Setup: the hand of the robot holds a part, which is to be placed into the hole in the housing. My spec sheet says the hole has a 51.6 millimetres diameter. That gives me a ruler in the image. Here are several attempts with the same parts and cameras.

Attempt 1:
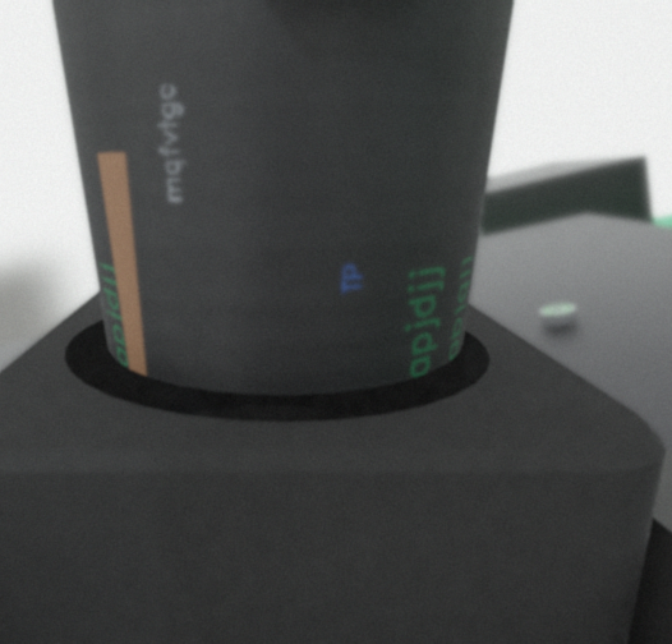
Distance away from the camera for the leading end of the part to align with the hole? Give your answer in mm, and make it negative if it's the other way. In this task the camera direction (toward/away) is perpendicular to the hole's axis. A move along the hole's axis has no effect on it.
0.9
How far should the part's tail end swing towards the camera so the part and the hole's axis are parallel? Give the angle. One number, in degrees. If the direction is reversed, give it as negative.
-1
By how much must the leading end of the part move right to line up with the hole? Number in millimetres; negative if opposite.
-1.0

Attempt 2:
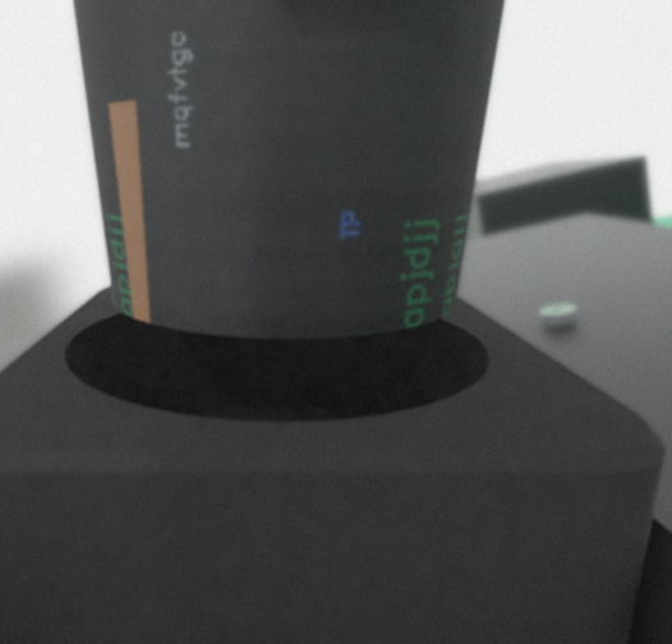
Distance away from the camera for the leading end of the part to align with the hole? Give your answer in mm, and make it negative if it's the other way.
-2.5
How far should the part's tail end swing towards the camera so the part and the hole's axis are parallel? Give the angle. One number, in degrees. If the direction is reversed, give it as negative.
0
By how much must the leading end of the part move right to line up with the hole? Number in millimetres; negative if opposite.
-0.9

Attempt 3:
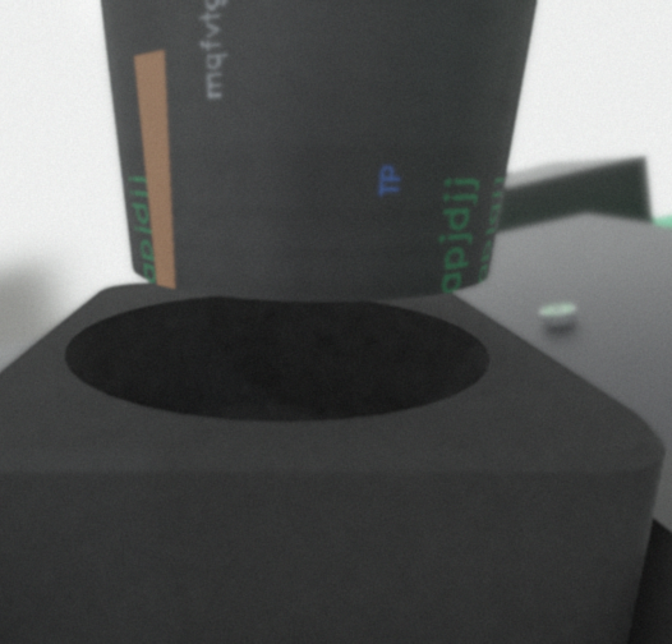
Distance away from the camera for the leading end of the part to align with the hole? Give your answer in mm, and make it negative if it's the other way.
-1.1
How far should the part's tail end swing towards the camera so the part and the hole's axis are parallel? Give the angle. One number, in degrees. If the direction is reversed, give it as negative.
0
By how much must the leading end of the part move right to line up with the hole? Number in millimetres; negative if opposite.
-3.8
